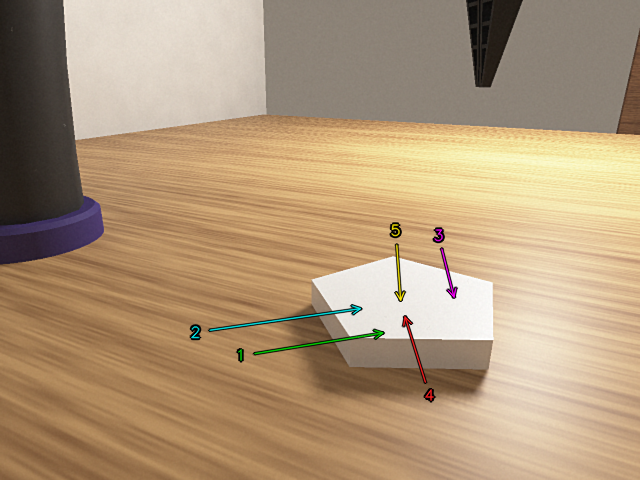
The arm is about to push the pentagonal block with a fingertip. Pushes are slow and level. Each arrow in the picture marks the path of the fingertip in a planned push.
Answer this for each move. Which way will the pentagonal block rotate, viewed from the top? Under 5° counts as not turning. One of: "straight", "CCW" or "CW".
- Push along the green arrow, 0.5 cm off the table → CCW
